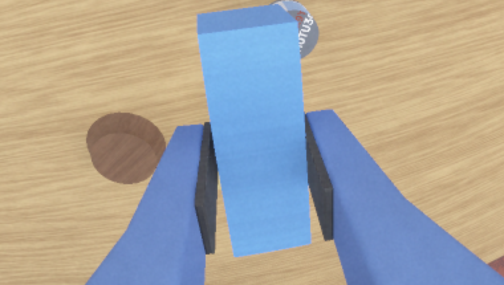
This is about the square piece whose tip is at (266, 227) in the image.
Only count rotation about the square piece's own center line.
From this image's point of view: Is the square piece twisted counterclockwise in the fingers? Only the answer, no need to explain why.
Yes
